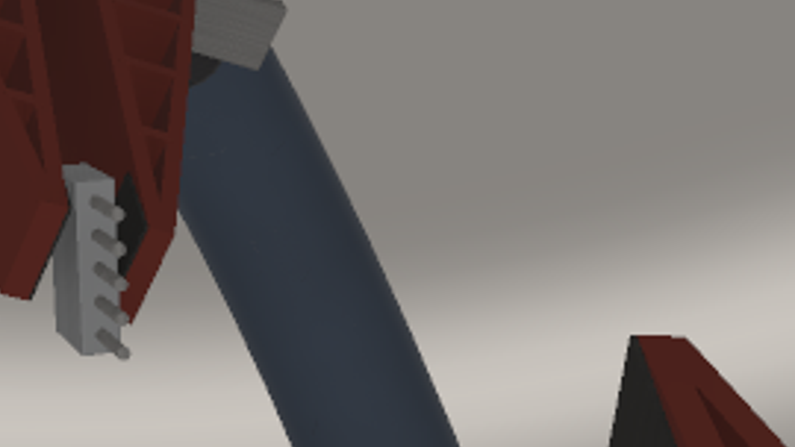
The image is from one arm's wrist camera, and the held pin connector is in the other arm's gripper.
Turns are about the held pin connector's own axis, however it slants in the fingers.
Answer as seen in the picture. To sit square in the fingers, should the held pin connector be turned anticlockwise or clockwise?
Clockwise
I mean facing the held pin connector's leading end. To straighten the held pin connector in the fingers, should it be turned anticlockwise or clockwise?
Clockwise
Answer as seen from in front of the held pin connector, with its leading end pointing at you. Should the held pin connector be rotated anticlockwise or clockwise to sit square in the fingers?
Clockwise
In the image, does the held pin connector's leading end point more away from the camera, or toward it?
Toward
